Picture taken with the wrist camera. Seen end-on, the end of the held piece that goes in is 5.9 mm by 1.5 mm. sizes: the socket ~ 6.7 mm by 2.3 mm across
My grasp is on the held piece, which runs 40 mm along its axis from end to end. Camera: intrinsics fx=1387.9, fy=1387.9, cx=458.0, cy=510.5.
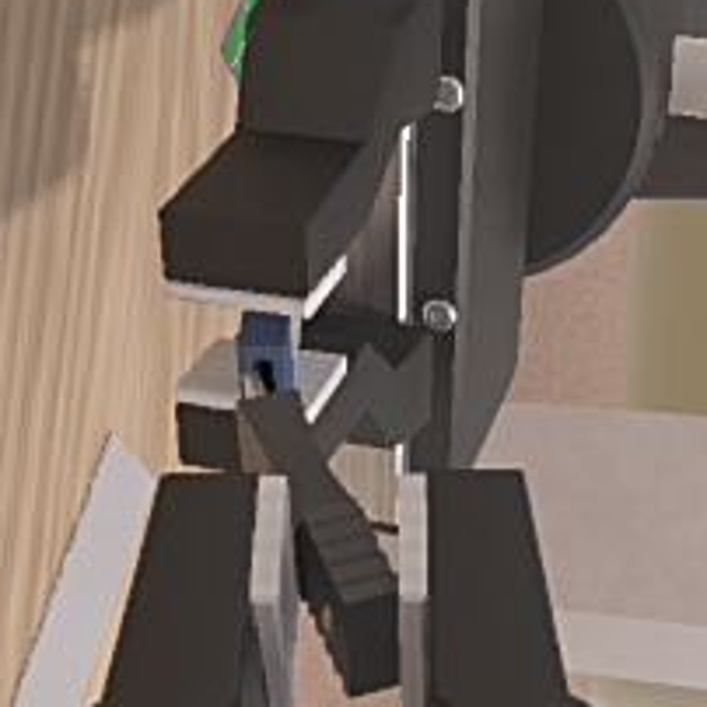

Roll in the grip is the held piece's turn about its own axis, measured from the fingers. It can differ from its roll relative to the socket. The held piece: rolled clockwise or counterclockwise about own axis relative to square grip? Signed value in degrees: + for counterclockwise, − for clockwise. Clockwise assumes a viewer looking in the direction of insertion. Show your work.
Across its tip, its midline runs from (245, 395) to (259, 393)
Square in the fingers, that would run from (245, 395) to (259, 393)
So it's rolled about 0°
=> 0
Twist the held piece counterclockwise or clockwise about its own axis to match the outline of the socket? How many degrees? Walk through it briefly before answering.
Across its tip, its midline runs from (245, 395) to (259, 393)
Matched to the socket, that would run from (245, 395) to (259, 393)
So it's rolled about 0°
=> 0°
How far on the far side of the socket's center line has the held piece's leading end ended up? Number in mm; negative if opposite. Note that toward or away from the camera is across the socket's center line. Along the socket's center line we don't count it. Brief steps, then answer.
Tip at (252, 394), socket at (263, 384)
Gap along the axis ≈ 11.1 mm
Pushed straight in, it lands at (260, 337)
Its miss has a component of 46.1 px to the near side
Scale that way ≈ 7.3 px/mm
Offset = 46.1 / 7.3 = 6.3 mm
=> -6.3
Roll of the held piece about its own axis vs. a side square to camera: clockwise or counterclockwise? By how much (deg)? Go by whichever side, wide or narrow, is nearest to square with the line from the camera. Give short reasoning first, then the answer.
Across its tip, its midline runs from (245, 395) to (259, 393)
Square to the camera, that would run from (245, 397) to (258, 391)
So it's rolled about 17° clockwise
=> clockwise, 17°
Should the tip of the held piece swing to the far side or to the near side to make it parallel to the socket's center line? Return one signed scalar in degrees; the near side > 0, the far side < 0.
4
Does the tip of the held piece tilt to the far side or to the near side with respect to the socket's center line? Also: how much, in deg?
far side, 4°
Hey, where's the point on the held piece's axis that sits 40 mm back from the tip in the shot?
(374, 643)
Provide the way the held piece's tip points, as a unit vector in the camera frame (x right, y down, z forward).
[-0.37, -0.59, 0.72]
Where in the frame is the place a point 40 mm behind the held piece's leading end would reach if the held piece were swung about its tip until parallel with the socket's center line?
(214, 668)
